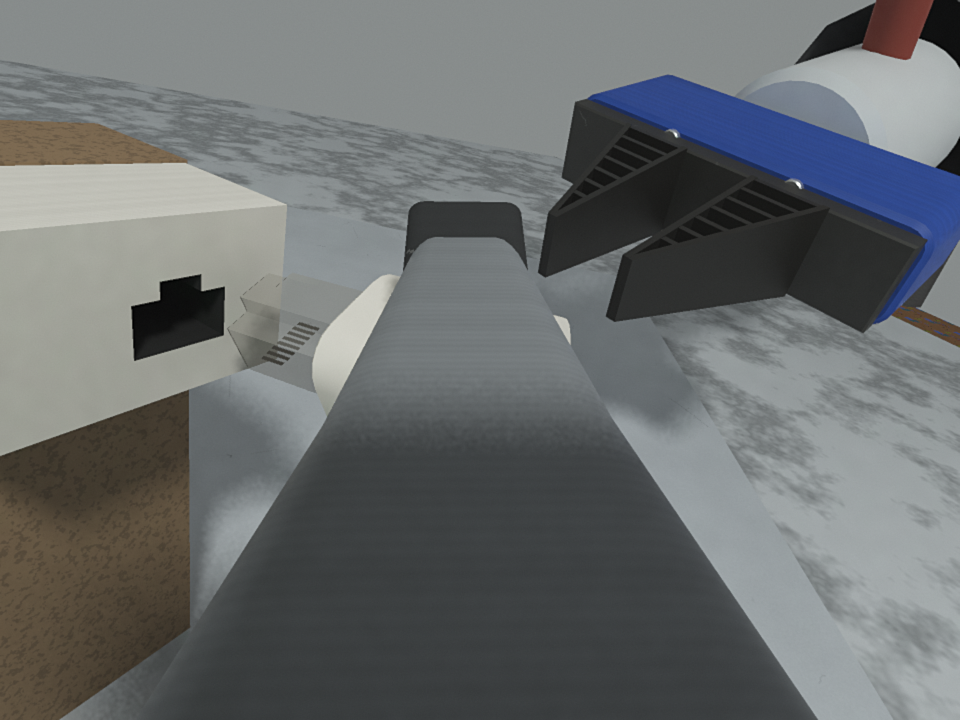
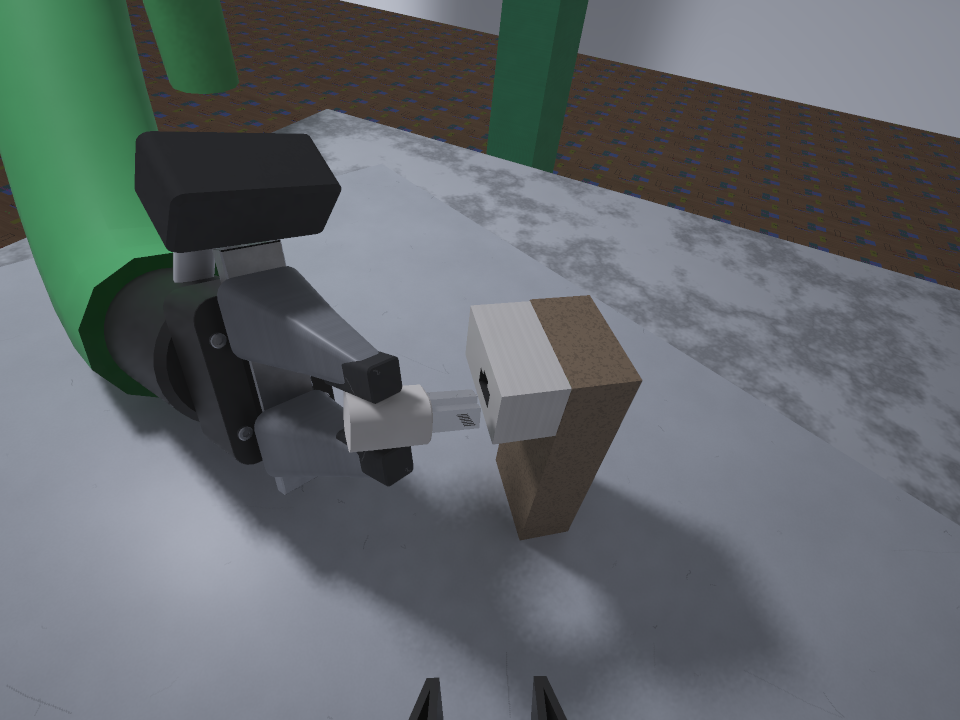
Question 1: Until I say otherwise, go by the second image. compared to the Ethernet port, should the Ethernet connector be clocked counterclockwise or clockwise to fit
clockwise
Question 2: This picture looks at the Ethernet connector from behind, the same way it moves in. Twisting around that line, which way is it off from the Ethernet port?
Counterclockwise.
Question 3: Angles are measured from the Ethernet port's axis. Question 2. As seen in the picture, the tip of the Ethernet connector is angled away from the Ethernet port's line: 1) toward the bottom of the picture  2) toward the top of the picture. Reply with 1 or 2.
1
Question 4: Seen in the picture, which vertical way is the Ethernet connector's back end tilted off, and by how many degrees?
Up, 2°
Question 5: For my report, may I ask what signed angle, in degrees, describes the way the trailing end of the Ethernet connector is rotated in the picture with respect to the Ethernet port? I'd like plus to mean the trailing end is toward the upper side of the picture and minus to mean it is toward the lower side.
+2°
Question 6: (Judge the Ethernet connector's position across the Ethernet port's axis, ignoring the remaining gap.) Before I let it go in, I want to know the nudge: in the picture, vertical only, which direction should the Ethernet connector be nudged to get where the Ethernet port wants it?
Up
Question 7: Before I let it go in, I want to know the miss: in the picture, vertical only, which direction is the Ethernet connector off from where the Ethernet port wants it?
Down
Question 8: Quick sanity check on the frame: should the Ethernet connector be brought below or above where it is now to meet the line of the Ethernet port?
Above
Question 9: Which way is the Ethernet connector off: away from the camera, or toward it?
toward
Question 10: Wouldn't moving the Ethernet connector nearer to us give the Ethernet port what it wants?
No
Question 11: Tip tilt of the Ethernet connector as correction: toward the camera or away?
As correction, the tip should be tilted 8° toward the camera.
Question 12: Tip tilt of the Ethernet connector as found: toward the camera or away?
As found, the tip is tilted 8° away from the camera.
